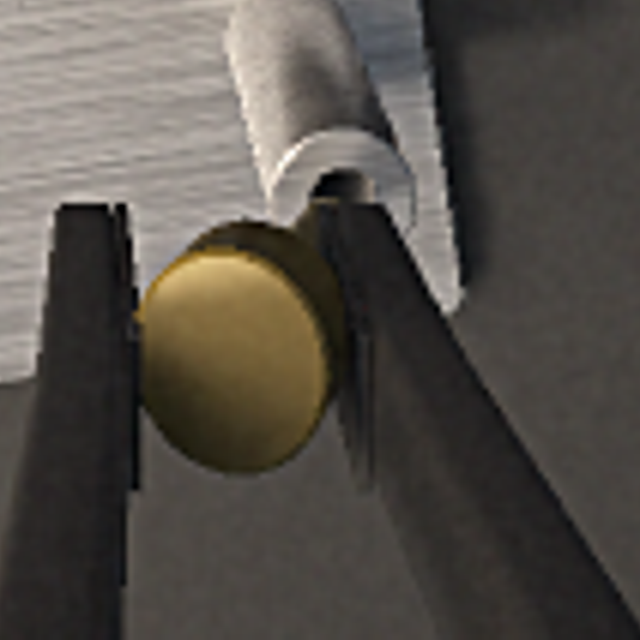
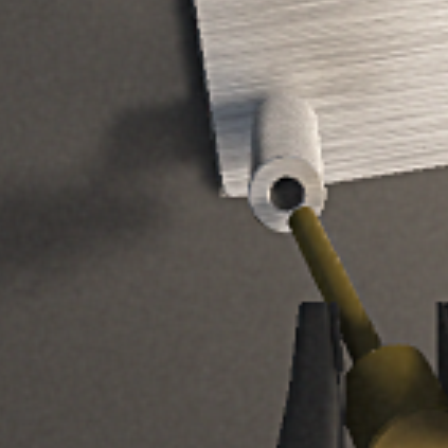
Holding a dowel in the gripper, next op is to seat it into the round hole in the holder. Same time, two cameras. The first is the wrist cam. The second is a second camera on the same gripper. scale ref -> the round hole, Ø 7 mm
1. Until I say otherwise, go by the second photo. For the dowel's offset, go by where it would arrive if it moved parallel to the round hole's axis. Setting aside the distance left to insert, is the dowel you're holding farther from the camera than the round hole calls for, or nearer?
Farther

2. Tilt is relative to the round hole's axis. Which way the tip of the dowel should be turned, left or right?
It should be turned to the right.

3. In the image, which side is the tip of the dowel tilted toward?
Left

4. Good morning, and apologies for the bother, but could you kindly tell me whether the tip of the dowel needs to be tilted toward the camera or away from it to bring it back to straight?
Away

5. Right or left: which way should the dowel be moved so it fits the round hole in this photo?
left

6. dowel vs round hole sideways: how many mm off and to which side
2.8 mm, right

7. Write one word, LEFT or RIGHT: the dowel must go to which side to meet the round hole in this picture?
LEFT
